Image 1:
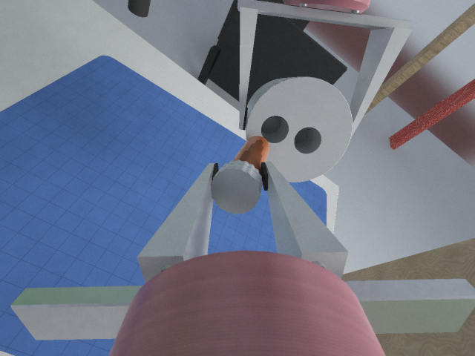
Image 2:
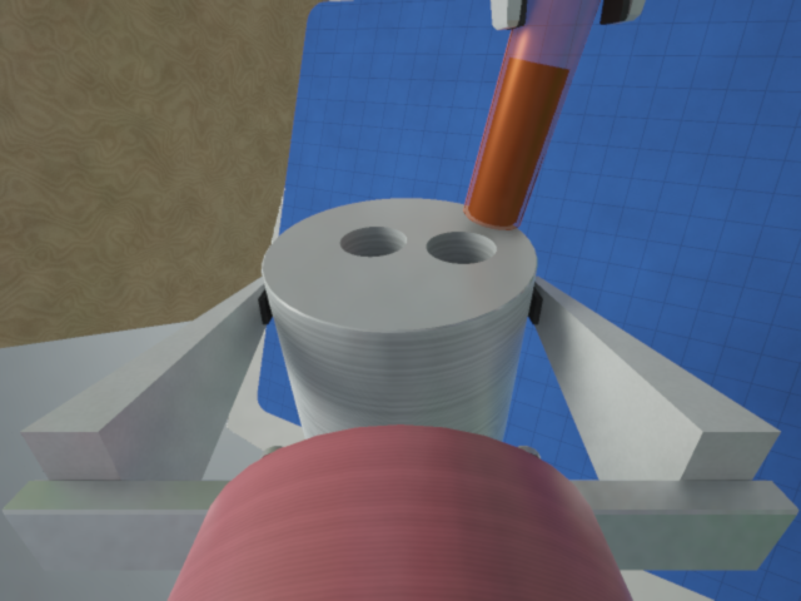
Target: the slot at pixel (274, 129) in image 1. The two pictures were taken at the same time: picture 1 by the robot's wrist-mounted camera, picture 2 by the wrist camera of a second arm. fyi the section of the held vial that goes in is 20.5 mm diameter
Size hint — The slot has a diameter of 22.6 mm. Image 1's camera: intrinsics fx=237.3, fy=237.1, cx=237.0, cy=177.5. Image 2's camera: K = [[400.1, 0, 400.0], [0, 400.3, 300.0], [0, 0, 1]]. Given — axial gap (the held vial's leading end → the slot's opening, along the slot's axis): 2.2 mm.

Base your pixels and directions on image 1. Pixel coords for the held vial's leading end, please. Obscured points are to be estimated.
(257, 147)

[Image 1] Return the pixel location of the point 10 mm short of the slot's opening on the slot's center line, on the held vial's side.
(276, 132)

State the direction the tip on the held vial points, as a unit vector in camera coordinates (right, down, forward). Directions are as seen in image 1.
[0.21, -0.37, 0.90]

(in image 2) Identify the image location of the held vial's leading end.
(490, 219)

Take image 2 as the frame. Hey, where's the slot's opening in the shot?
(460, 246)

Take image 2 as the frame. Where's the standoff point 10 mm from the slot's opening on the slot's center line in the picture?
(462, 217)

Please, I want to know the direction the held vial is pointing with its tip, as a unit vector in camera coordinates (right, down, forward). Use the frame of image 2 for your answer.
[-0.17, 0.82, 0.54]

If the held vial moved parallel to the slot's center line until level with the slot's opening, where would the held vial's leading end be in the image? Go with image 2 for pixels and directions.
(490, 225)

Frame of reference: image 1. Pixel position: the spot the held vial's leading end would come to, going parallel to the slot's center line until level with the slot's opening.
(257, 146)

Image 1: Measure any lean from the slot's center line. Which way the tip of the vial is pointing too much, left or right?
It points too much to the right.

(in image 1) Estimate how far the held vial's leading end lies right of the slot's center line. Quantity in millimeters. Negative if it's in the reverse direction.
-14

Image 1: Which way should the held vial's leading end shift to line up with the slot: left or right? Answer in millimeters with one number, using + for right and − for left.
14

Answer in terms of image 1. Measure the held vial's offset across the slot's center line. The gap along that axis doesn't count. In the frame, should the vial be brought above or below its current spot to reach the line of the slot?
Above

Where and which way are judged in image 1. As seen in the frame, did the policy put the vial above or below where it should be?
Below
